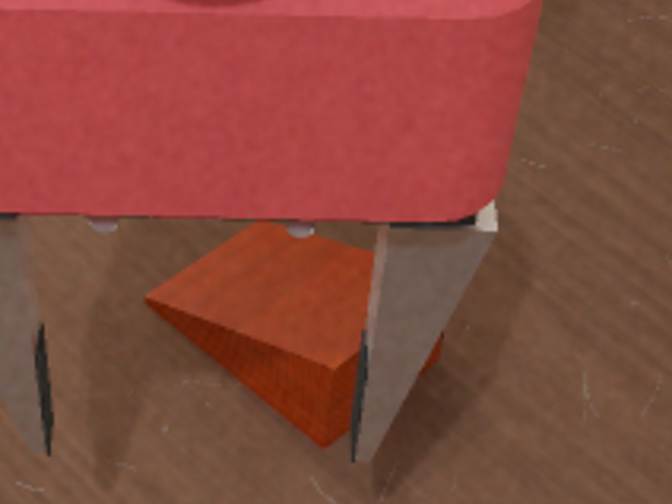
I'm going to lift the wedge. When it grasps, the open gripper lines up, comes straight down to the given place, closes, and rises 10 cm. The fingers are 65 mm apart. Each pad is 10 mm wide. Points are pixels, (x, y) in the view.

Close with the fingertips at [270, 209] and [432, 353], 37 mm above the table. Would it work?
No.
